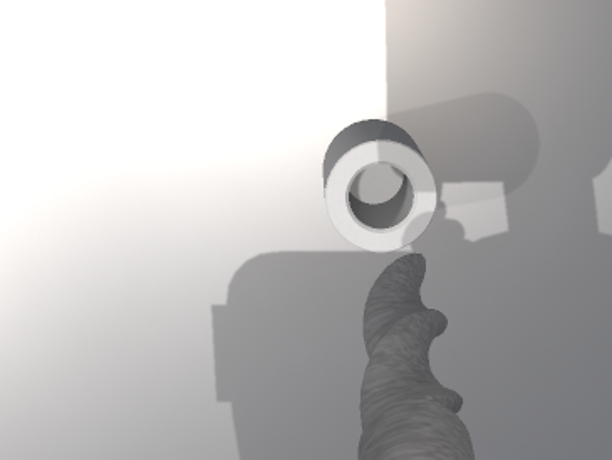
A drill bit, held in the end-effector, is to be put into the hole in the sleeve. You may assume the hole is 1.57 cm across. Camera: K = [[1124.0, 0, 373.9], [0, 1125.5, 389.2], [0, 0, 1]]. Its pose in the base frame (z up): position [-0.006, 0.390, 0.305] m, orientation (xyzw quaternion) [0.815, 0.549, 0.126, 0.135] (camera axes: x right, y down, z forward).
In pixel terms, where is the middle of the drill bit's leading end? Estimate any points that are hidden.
(401, 285)
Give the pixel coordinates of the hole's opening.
(381, 197)
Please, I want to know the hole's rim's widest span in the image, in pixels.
66 px
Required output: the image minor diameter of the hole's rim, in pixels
64 px
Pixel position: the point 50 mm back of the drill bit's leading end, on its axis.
(410, 391)
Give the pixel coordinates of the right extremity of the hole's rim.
(414, 197)
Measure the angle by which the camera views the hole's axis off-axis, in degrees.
12°
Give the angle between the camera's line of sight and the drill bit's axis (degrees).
16°
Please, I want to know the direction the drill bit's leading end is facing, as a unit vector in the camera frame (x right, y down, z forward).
[0.00, -0.36, 0.93]
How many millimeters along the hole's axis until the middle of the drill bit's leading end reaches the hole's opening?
Unclear when looking along the axis: roughly 61 to 89 mm. A look from the side would help.
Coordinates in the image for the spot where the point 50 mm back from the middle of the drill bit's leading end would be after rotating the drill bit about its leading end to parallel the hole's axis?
(433, 391)
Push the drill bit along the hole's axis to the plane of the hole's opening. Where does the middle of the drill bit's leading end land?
(374, 191)
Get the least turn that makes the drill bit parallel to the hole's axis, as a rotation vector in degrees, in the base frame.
[-3, 1, 0]
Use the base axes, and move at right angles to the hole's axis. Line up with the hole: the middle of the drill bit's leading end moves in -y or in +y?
+y
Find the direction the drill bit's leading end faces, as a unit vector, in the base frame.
[0.02, 0.06, -1.00]
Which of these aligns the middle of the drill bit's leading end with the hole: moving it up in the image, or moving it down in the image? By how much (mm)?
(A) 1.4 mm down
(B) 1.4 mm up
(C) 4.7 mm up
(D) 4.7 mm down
A
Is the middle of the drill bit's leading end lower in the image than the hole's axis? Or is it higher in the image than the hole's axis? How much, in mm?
Higher, 1.4 mm
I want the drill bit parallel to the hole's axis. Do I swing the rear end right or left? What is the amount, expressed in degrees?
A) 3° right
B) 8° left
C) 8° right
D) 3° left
A
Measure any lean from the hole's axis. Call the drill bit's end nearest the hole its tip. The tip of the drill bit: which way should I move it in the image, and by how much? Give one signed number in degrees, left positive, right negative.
3°
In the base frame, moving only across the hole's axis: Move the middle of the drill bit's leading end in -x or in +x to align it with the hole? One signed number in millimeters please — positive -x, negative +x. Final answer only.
-2.0
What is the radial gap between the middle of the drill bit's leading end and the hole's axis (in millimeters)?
2.3 mm
